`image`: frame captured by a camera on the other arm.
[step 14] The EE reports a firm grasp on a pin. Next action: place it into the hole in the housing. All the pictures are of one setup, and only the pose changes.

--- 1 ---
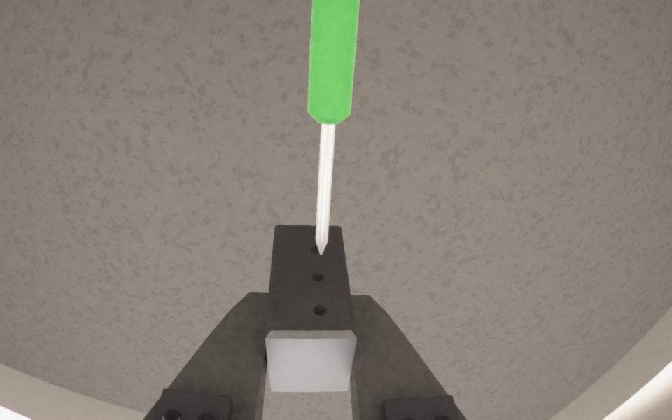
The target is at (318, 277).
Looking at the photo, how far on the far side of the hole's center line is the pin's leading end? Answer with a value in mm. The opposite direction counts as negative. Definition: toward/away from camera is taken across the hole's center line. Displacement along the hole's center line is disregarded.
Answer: -1
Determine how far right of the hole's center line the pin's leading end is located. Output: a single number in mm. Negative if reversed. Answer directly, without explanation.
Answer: 0
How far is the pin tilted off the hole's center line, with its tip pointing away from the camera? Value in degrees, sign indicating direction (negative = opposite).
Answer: 0
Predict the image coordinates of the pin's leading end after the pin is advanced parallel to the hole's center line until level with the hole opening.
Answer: (319, 279)
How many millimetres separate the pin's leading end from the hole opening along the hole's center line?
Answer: 9 mm

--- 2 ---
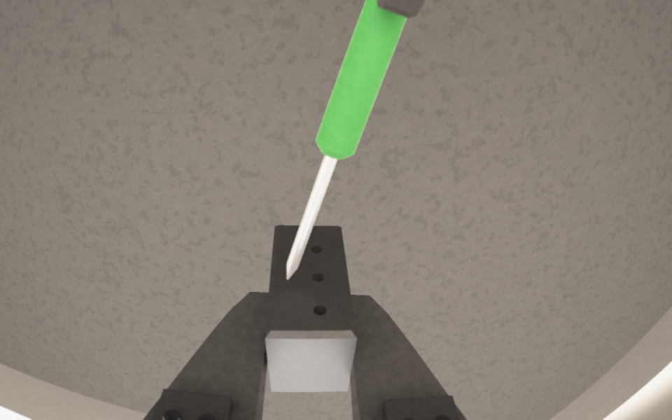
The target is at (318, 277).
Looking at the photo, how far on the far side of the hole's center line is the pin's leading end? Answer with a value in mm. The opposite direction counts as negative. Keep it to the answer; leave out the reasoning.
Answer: -4
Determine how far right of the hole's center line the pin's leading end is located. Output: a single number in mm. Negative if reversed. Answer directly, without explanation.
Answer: -9
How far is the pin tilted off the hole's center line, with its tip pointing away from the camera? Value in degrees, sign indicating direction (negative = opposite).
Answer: -4
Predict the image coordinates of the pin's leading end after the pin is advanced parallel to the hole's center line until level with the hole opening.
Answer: (287, 286)
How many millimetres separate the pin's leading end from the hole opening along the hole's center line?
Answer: 3 mm

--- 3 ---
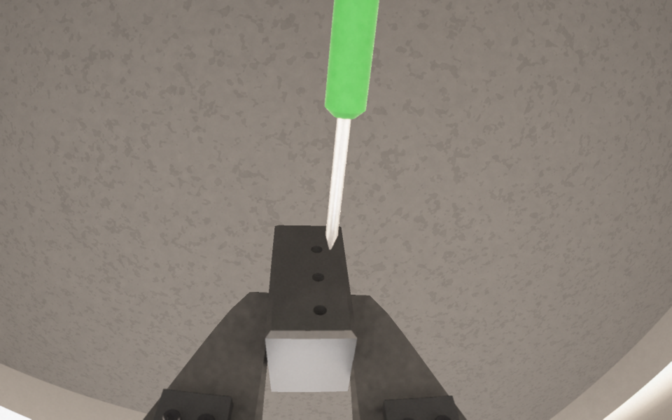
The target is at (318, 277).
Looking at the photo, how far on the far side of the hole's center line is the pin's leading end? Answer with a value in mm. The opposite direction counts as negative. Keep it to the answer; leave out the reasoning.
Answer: 1
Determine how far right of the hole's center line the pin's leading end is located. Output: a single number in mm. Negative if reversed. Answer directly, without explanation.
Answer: 3
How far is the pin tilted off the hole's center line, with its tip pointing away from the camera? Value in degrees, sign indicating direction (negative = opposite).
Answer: -2
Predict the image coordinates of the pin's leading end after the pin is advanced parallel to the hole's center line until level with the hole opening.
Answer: (328, 274)
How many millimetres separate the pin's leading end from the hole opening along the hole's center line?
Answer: 10 mm

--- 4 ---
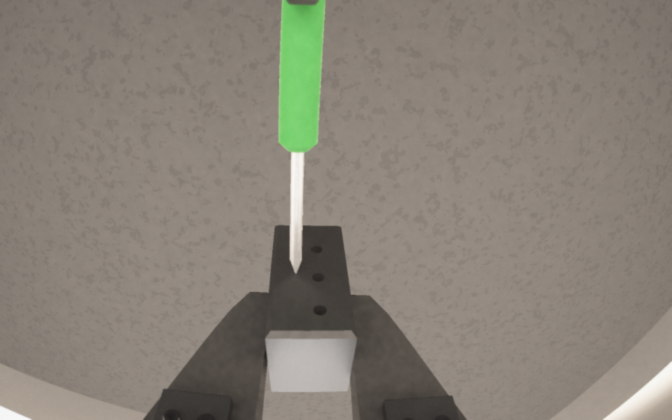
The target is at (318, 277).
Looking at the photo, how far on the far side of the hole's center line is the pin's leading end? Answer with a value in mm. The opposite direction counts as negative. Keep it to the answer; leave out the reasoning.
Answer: 1
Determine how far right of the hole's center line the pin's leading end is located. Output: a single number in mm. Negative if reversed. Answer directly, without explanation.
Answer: -7
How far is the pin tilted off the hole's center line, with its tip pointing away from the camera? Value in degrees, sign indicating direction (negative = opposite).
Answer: -3
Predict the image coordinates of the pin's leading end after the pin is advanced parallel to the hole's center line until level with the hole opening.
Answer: (295, 273)
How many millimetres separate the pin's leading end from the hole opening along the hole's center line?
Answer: 0 mm

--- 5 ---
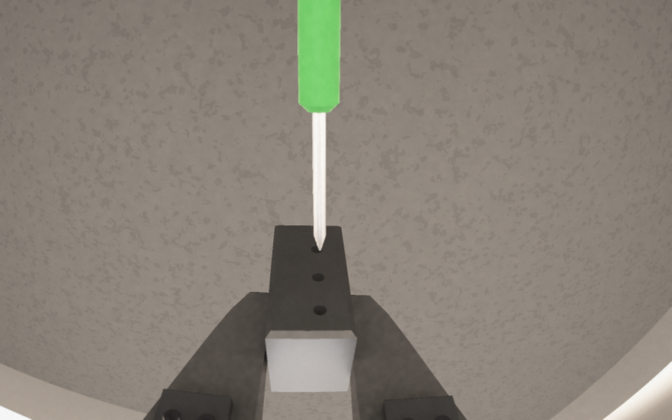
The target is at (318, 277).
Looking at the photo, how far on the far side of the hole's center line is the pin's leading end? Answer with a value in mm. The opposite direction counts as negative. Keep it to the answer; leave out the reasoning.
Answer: 0
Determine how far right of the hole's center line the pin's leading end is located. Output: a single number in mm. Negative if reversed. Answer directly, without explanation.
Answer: 0
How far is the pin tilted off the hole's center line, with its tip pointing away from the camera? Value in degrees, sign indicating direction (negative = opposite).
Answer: -6
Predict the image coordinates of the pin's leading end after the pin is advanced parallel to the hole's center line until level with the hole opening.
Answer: (318, 277)
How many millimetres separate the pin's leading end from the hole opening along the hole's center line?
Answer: 10 mm

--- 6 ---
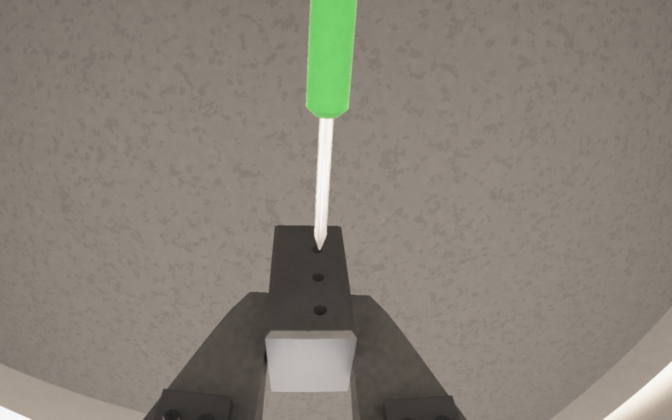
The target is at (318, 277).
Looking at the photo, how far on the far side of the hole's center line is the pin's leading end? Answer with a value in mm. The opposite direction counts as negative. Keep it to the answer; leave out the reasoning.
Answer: 0
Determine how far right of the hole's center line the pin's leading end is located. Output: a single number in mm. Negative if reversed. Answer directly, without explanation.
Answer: 0
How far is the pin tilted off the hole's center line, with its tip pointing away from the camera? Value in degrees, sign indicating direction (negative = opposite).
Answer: 0
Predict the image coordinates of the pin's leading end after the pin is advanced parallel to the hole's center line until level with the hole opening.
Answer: (318, 277)
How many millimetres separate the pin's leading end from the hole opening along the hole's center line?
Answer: 10 mm

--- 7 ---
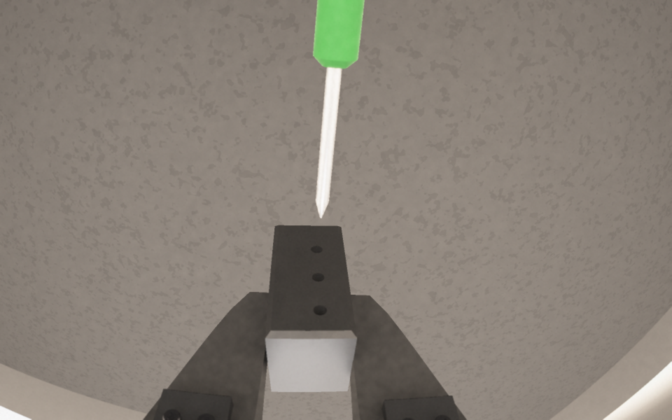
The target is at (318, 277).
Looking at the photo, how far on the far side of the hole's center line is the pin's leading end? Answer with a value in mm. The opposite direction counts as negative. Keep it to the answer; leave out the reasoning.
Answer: -1
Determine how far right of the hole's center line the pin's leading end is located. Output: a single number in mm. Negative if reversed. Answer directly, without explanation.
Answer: 0
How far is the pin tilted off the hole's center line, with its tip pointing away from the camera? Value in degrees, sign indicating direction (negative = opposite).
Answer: -1
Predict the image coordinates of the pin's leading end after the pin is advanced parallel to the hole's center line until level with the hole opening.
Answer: (317, 280)
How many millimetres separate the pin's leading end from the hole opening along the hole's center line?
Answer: 22 mm

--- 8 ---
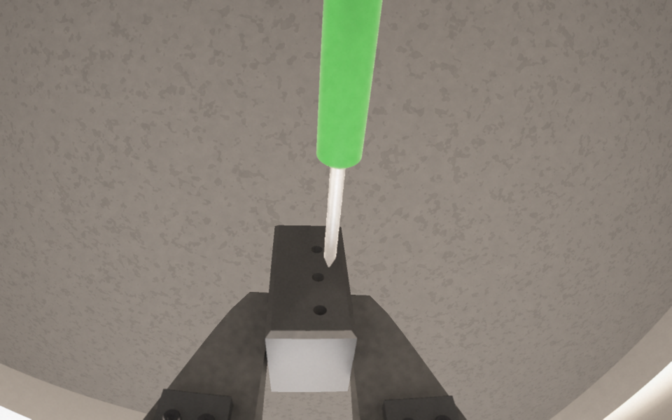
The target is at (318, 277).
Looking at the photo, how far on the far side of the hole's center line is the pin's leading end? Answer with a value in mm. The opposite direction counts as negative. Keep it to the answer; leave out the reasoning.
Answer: 0
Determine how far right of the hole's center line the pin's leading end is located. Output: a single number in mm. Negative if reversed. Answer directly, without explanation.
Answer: 3
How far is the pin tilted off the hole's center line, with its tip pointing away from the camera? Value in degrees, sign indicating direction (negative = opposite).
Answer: 13
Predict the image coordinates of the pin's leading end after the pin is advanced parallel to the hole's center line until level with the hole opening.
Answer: (328, 277)
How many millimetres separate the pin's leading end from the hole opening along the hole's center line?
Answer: 4 mm
